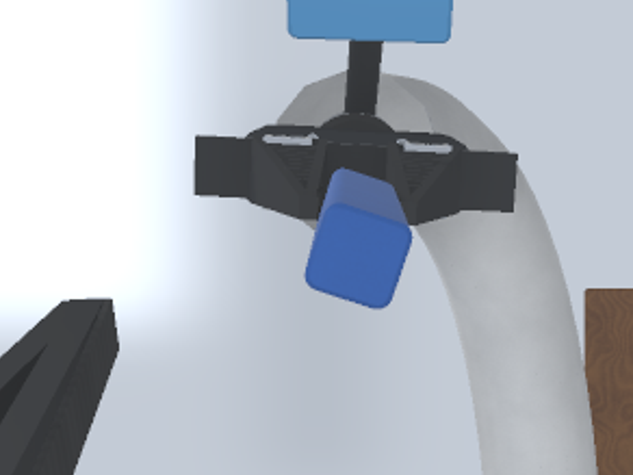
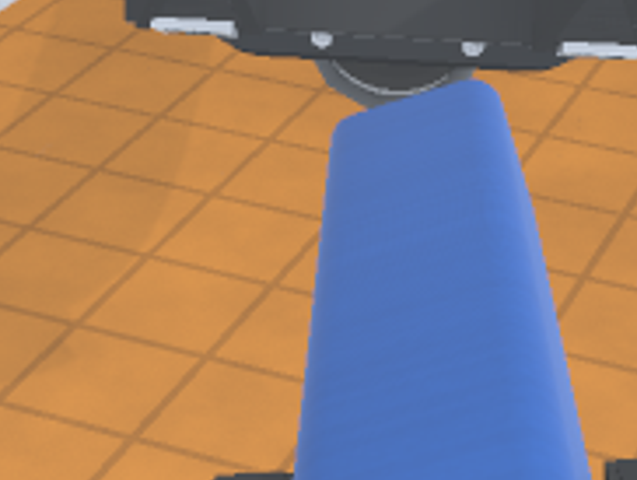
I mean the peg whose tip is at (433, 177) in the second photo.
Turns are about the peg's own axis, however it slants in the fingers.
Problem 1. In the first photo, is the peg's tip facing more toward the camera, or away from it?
toward

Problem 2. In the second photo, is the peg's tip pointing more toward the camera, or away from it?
away

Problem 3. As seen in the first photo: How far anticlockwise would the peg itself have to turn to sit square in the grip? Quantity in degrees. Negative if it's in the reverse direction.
15

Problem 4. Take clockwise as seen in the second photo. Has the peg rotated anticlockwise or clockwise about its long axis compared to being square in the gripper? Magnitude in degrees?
anticlockwise, 15°

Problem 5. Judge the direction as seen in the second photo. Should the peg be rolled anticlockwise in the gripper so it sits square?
no

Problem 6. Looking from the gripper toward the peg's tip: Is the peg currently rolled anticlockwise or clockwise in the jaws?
anticlockwise
